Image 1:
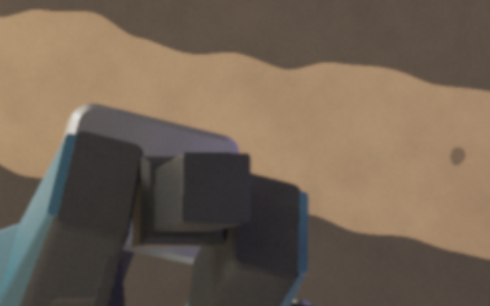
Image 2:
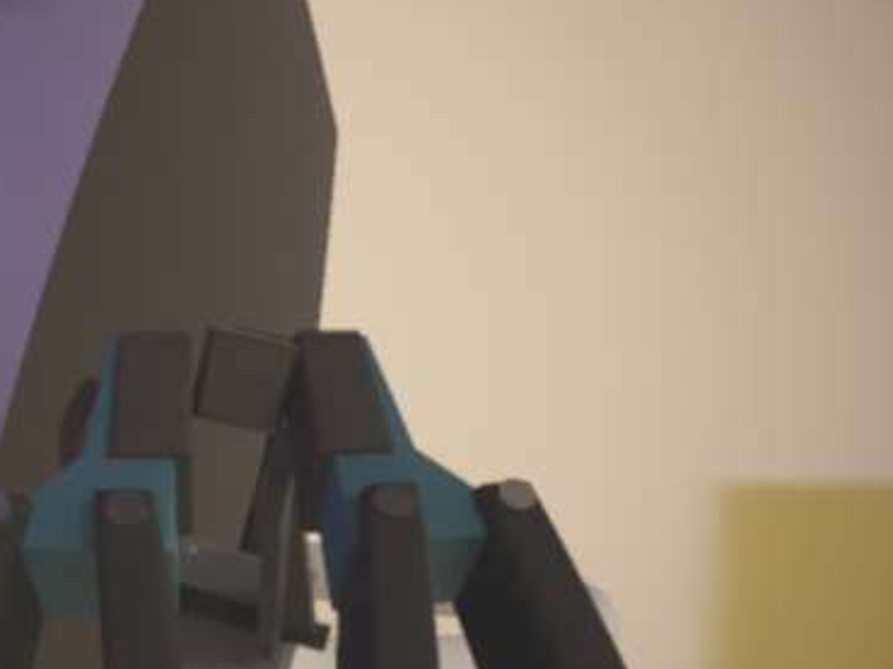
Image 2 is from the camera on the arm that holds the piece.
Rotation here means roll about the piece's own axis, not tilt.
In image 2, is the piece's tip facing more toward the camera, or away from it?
Away

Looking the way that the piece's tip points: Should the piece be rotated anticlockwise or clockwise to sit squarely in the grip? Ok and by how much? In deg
Anticlockwise, 13 degrees
